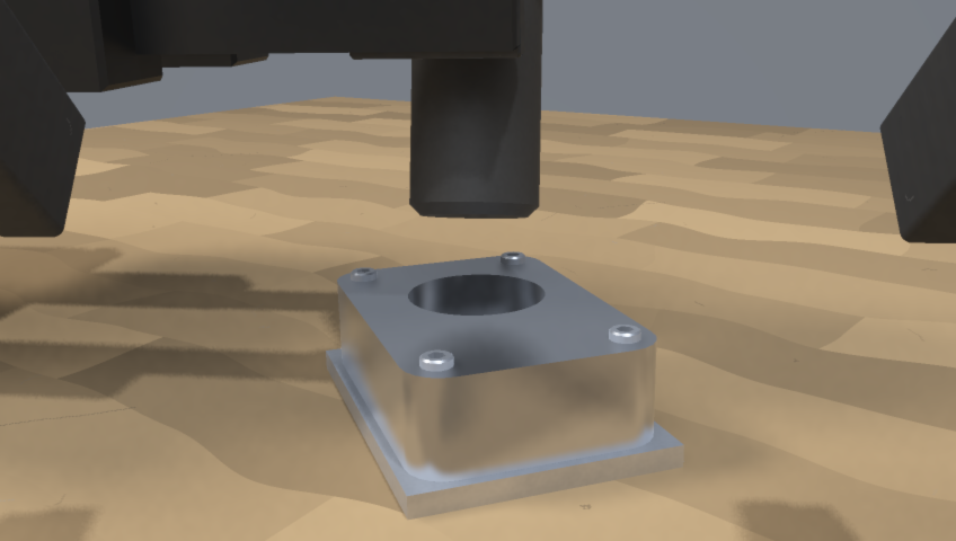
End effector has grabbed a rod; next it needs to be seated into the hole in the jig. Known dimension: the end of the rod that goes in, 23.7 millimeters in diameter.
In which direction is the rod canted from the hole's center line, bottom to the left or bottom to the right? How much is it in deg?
2 degrees left
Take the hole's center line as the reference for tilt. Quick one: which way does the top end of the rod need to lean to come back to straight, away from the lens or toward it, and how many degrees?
Toward the lens, 15°
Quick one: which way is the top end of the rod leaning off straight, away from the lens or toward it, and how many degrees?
Away from the lens, 15°
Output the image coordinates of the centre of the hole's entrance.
(476, 293)
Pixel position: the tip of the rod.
(474, 216)
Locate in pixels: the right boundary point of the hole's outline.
(544, 292)
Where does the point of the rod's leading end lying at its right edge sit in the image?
(527, 217)
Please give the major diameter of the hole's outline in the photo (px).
137
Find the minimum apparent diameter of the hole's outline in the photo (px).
41
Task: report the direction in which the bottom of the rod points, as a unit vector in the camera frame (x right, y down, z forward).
[-0.02, 1.00, 0.01]
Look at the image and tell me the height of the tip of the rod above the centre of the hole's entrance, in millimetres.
15
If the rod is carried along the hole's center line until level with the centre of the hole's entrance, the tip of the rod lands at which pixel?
(475, 292)
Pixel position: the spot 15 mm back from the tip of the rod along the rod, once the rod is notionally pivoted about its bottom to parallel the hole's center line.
(472, 134)
